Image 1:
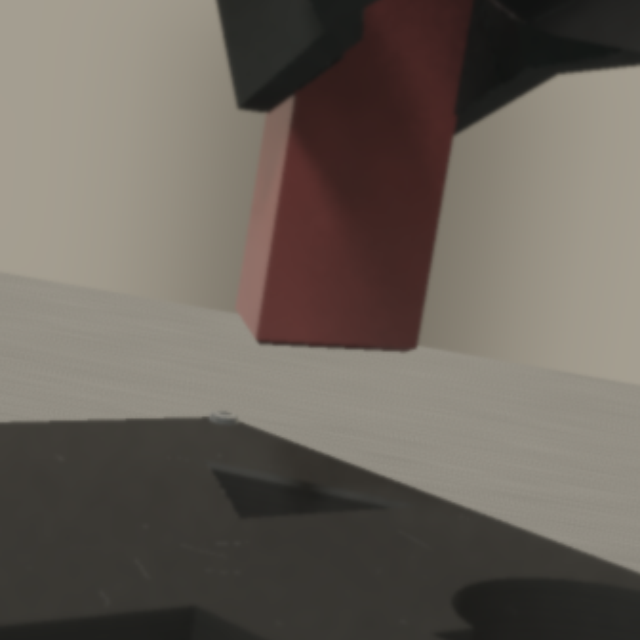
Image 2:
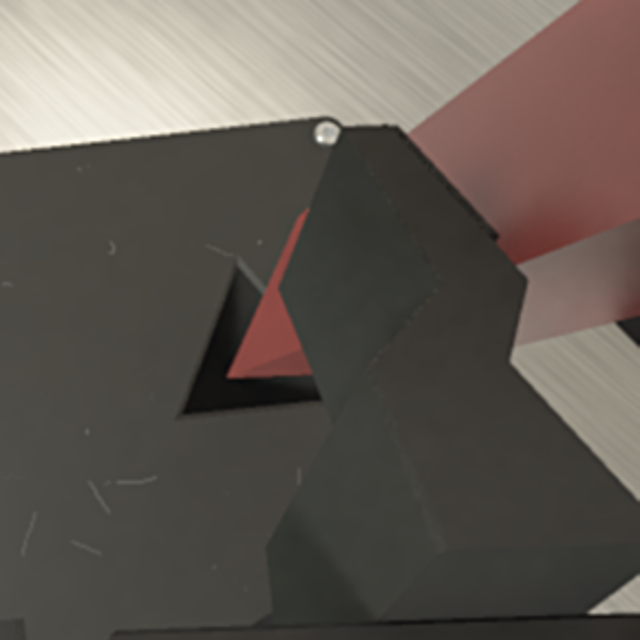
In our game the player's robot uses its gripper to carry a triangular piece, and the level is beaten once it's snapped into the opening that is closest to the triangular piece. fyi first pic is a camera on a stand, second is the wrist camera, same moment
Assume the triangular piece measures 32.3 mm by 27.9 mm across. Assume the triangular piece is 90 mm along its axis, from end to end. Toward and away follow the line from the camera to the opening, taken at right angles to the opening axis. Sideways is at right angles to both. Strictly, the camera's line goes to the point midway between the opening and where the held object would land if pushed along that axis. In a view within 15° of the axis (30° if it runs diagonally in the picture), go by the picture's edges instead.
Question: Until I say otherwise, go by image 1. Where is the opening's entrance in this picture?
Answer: [288, 493]

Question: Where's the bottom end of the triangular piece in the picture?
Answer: [302, 337]

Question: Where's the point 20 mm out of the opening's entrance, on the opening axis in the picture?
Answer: [305, 371]

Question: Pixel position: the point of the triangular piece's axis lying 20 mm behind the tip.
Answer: [322, 212]

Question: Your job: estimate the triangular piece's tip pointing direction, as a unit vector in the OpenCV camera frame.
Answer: [-0.17, 0.97, 0.15]

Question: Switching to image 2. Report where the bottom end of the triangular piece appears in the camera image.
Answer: [312, 320]

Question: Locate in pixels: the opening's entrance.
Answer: [258, 357]

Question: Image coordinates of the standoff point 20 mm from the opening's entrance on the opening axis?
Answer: [301, 338]

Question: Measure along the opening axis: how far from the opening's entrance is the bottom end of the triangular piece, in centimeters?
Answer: 2.50 cm

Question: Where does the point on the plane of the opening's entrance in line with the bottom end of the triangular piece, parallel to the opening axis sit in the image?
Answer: [257, 346]

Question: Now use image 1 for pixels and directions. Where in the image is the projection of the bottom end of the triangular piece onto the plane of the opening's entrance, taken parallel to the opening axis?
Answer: [280, 490]

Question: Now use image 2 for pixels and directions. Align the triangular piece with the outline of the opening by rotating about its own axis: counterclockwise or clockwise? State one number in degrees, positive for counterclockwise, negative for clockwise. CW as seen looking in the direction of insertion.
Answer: 3.6

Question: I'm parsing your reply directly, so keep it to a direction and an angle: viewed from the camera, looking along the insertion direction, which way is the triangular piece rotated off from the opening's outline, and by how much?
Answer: clockwise 3.6°

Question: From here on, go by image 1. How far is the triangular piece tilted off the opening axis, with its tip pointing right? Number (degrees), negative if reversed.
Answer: -1.0

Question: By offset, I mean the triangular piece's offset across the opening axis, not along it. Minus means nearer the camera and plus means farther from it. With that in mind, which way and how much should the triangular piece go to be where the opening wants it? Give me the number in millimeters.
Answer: -1.7 mm

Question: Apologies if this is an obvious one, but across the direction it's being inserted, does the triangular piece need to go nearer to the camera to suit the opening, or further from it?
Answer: nearer
